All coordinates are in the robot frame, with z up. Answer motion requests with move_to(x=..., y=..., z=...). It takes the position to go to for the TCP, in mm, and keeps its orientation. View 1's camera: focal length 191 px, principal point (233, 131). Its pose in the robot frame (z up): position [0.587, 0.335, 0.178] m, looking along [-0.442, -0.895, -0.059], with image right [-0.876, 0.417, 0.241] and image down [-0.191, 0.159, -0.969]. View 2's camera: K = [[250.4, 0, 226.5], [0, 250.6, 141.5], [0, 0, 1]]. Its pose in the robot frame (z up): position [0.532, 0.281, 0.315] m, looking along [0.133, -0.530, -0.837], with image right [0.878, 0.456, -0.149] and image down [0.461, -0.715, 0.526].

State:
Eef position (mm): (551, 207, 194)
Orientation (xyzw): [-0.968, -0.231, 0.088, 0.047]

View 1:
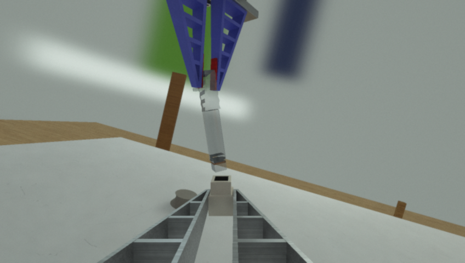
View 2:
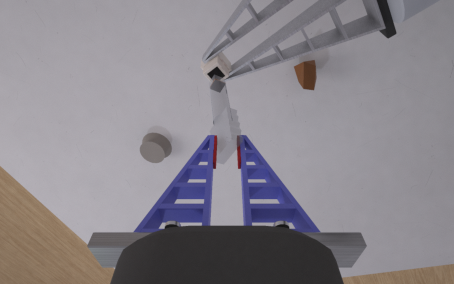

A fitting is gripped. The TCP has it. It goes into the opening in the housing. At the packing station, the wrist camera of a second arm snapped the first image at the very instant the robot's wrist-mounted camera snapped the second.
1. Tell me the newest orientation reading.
[-0.968, -0.231, 0.088, 0.047]
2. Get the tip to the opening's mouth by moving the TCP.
move_to(x=548, y=209, z=188)
